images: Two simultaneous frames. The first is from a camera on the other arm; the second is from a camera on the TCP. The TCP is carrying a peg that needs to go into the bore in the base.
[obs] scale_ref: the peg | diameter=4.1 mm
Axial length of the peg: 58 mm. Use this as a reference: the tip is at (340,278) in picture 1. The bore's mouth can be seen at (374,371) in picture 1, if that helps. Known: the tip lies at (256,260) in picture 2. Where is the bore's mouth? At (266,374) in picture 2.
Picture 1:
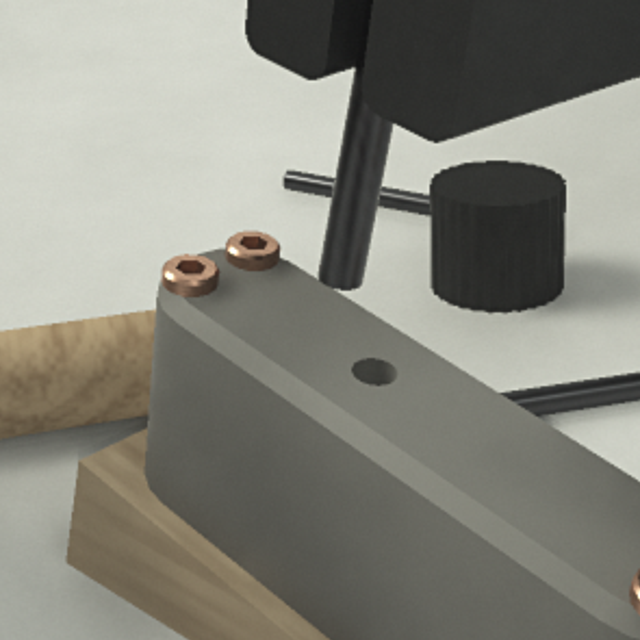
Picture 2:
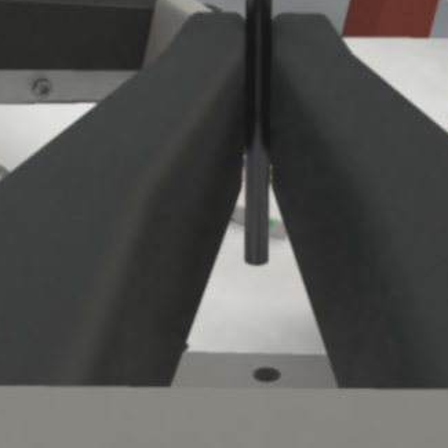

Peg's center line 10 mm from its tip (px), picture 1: (359,178)
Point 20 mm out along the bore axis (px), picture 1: (402,196)
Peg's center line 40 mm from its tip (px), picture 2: (258,26)
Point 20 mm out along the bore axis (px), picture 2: (268,258)
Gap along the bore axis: 16 mm
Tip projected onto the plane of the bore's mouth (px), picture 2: (255,345)
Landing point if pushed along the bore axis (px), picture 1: (321,418)
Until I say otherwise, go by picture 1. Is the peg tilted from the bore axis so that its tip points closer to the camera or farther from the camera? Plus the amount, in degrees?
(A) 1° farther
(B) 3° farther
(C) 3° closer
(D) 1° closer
C
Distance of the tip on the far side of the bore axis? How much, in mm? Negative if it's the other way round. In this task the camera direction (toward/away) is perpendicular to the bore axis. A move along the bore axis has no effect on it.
-9
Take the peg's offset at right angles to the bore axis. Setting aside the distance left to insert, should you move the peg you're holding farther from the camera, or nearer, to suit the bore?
Farther
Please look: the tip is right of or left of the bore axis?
Left
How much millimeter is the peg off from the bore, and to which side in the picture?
4 mm to the left
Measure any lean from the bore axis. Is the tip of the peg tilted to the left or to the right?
The tip is tilted to the left.
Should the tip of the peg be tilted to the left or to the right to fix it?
The tip should be tilted to the right.
